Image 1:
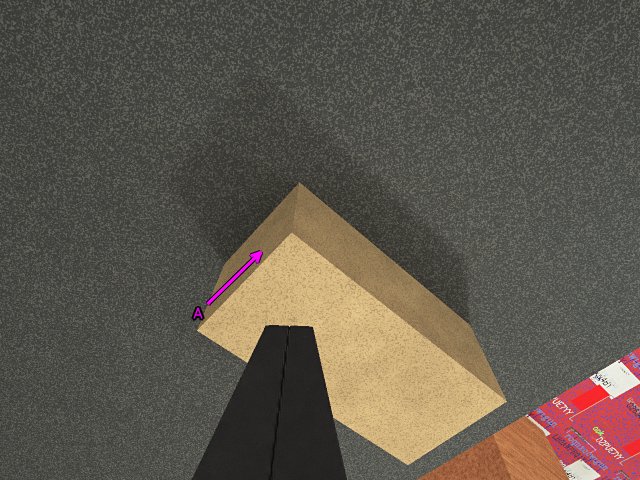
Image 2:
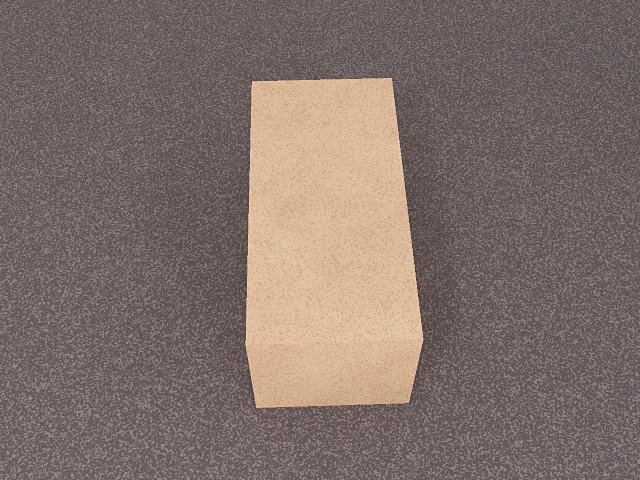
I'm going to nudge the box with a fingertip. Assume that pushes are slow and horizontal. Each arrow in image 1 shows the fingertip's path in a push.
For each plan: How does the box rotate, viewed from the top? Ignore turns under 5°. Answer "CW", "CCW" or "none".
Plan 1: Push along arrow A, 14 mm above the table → CW
